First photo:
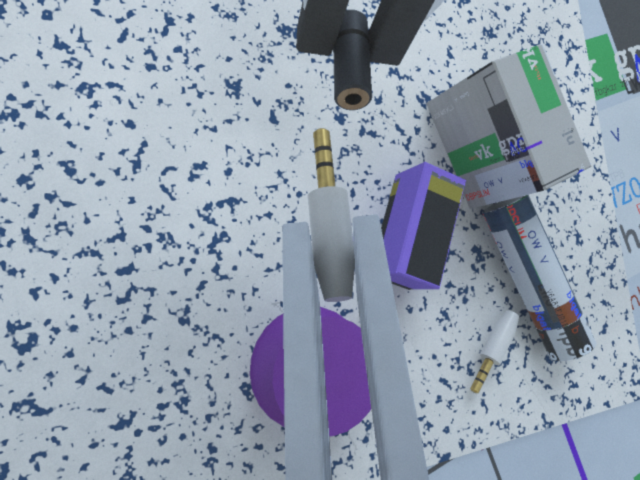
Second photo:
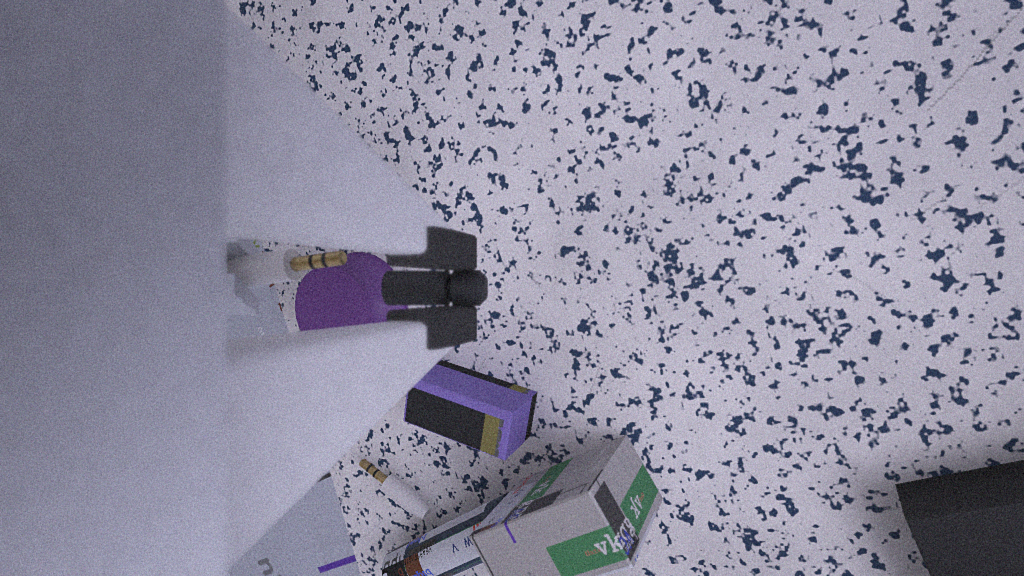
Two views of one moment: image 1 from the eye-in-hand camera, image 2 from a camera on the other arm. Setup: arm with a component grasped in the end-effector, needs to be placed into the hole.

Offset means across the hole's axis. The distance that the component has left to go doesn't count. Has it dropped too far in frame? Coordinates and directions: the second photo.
No
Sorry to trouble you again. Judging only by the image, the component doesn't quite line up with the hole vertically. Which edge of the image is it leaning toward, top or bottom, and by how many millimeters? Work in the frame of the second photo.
Top, 7.3 mm
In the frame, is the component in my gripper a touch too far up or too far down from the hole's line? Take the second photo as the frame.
up
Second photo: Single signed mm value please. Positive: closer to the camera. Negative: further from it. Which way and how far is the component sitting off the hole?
0.6
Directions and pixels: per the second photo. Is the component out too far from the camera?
No
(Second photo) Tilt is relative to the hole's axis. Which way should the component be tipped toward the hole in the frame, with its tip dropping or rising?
dropping
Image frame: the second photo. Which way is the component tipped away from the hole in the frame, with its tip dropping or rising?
rising
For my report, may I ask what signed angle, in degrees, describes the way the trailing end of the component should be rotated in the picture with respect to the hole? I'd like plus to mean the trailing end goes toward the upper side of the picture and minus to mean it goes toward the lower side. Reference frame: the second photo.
+7°
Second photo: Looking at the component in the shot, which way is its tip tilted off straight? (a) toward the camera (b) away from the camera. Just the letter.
a
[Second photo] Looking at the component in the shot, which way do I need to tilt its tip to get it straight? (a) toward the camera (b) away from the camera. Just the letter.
b
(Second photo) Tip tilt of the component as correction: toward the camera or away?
As correction, the tip should be tilted 7° away from the camera.
